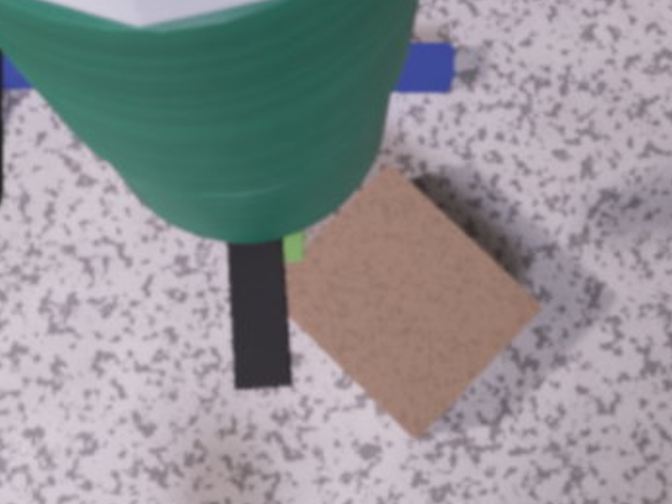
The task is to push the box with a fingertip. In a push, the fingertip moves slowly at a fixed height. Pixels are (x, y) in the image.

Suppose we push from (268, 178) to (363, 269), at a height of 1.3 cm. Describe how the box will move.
It slides along with almost no turn.
